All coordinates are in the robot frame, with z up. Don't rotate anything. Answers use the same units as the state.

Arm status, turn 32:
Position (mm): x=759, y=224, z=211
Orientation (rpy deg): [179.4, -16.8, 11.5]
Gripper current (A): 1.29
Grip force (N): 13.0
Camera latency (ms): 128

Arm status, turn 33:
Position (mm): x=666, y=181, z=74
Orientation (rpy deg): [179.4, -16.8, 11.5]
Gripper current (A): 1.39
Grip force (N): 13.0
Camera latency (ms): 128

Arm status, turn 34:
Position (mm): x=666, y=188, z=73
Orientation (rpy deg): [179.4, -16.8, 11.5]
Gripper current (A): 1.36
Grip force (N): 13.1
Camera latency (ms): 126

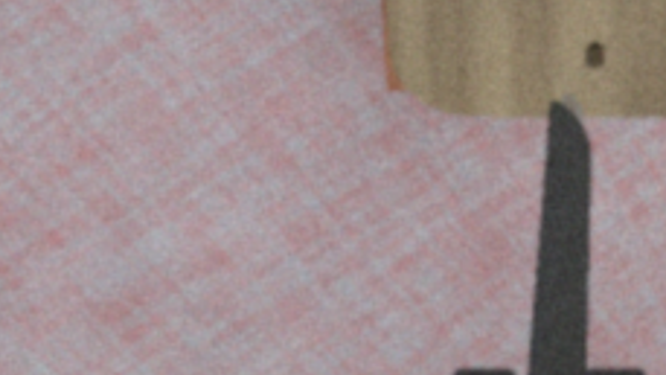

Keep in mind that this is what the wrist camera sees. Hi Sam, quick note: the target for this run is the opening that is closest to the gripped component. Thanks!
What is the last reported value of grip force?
13.1 N

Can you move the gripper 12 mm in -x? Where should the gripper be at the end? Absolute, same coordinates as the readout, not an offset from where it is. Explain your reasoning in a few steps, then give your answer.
Now at x=666, y=188, z=73
Move by x=-12, y=0, z=0
x: 666 - 12 = 654
y: 188 + 0 = 188
z: 73 + 0 = 73
Answer: x=654, y=188, z=73

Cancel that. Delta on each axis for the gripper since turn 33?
x=0, y=7, z=-1
